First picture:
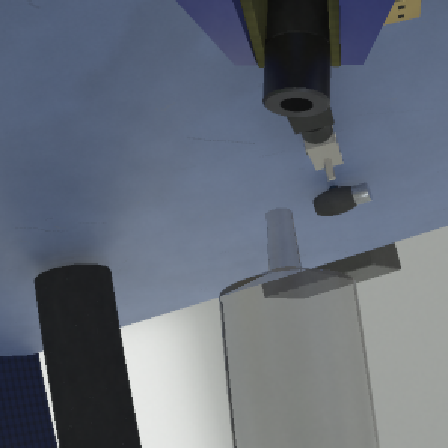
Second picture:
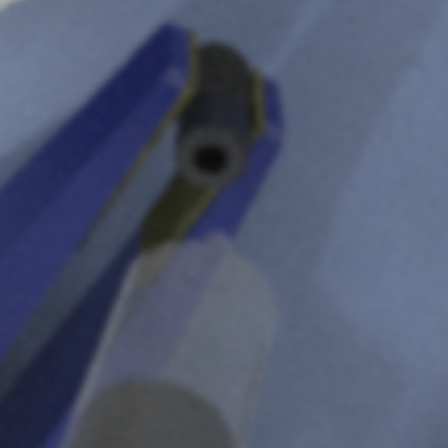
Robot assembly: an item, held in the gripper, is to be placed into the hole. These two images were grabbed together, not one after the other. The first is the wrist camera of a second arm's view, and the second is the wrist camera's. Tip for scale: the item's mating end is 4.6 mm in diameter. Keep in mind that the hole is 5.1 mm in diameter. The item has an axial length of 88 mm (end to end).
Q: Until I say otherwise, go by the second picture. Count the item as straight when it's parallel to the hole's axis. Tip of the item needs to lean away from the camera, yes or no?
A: Yes
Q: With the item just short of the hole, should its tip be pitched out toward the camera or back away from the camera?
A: Back away from the camera
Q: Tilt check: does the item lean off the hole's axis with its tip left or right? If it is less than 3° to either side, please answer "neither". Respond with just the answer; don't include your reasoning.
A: right
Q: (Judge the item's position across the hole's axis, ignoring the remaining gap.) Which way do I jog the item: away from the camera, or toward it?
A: toward
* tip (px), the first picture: (279, 213)
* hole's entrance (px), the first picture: (296, 104)
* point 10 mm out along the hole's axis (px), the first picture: (294, 166)
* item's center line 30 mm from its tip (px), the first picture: (303, 422)
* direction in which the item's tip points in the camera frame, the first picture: [-0.13, -0.93, 0.35]
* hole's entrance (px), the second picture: (210, 159)
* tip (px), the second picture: (219, 243)
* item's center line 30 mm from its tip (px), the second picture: (167, 405)
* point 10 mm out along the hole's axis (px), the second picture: (208, 201)
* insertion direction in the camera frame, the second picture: [-0.05, -0.57, 0.82]
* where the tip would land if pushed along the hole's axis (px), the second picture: (222, 168)
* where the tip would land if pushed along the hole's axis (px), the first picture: (282, 104)
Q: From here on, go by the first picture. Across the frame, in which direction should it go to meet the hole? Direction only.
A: right
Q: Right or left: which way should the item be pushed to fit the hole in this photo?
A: It should be pushed to the right.
